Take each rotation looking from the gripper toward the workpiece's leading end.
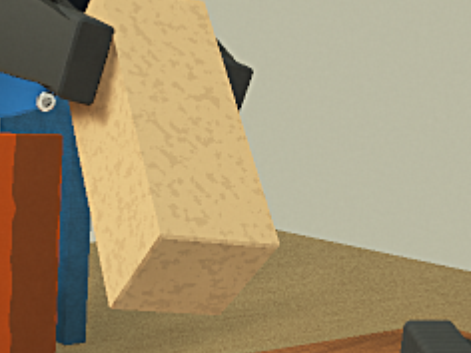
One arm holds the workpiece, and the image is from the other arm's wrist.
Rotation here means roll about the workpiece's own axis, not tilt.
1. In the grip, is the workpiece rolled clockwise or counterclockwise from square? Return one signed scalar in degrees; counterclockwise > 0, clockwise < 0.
-7
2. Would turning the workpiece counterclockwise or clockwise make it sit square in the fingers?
counterclockwise
